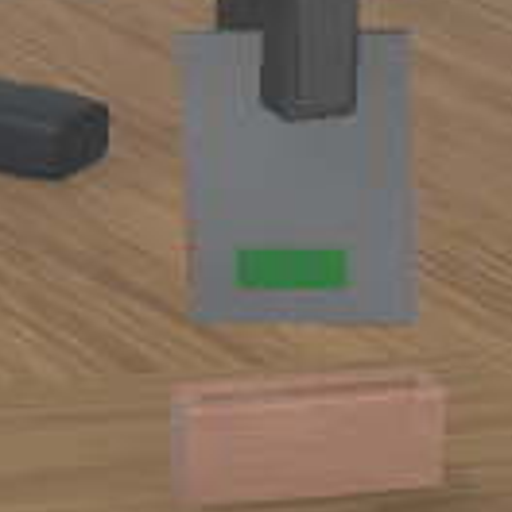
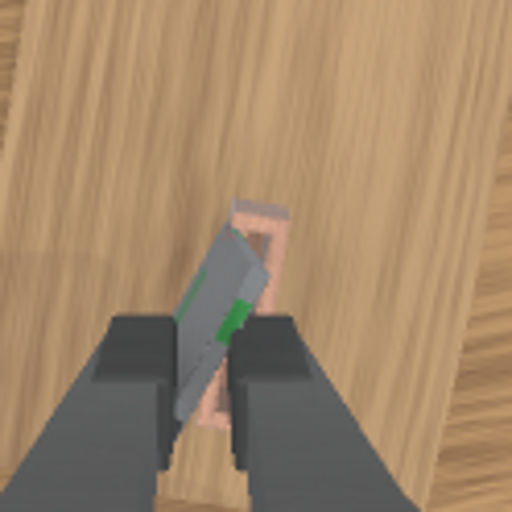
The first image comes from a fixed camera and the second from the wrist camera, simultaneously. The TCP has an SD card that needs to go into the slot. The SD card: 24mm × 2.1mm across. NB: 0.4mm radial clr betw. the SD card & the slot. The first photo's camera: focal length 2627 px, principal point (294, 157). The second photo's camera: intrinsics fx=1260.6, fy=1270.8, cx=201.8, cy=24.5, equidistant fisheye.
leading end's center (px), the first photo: (301, 321)
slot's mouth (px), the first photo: (309, 387)
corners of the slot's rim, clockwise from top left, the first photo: (196, 389), (412, 374), (420, 385), (202, 400)
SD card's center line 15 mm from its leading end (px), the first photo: (297, 187)
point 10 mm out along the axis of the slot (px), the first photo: (313, 304)
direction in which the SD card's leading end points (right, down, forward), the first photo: [0.03, 0.96, 0.27]
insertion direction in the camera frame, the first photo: [-0.04, 0.94, 0.33]
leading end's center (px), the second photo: (183, 311)
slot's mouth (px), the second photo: (242, 326)
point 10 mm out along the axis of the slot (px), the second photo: (243, 346)
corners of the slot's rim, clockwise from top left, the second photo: (247, 232), (270, 236), (237, 416), (214, 413)
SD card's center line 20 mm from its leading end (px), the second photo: (193, 350)
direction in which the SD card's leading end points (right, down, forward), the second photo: [-0.07, 0.02, 1.00]
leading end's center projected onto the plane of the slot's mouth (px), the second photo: (185, 290)
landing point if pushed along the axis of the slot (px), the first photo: (296, 420)
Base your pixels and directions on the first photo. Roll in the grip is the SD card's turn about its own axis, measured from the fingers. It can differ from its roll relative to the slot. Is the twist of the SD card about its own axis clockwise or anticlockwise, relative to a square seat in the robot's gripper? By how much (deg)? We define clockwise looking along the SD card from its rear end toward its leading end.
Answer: 29 deg clockwise
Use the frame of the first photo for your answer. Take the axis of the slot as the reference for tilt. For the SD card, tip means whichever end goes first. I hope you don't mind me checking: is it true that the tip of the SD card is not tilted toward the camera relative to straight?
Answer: No
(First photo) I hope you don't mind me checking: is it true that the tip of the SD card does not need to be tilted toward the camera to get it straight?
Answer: Yes
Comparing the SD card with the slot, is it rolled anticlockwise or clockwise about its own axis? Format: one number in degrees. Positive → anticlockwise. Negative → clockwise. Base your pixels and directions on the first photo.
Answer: -20
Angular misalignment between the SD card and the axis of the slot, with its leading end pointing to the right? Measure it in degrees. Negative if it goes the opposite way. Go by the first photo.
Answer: 4
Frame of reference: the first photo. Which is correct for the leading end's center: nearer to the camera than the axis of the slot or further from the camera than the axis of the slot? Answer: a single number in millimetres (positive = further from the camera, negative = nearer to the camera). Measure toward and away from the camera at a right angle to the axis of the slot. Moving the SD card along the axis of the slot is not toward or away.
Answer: -8.8
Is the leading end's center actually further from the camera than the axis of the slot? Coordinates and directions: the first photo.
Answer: no
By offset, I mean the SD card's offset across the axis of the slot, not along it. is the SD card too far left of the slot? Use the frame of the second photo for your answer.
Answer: yes
